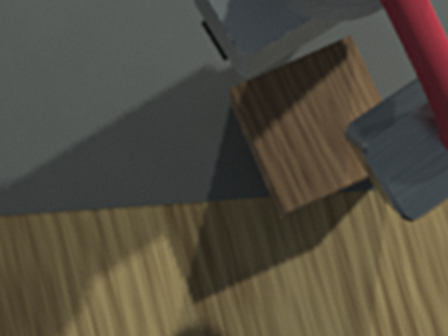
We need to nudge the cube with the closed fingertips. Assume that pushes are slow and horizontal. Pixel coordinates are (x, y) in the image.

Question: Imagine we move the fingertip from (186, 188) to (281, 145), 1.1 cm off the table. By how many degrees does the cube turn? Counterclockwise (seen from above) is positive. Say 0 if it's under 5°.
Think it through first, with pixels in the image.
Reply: In the image, it goes mostly right.
The center of mass is at (314, 129).
The push's line passes through the center of mass.
Pushing right, through the center of mass, slides it with almost no turn.
Answer: 0
